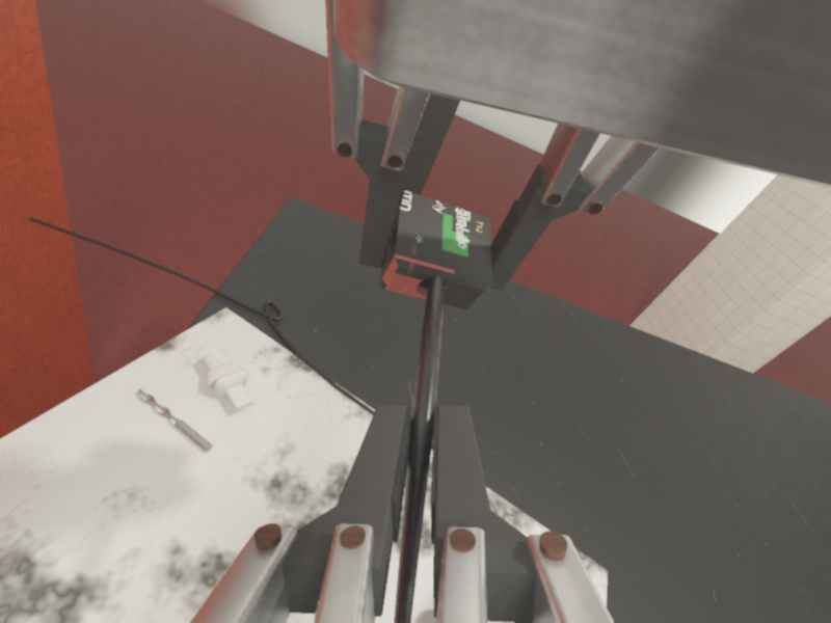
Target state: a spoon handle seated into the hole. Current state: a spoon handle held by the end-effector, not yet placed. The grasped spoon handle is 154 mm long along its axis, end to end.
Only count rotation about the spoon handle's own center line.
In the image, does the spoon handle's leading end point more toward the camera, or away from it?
Away
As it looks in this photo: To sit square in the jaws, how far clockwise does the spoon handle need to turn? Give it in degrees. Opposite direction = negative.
-24
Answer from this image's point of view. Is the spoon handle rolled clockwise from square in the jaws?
Yes
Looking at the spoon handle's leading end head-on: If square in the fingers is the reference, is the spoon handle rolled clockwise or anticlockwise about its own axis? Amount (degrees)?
24° anticlockwise
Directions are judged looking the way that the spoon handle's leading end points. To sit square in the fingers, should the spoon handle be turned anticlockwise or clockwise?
Anticlockwise
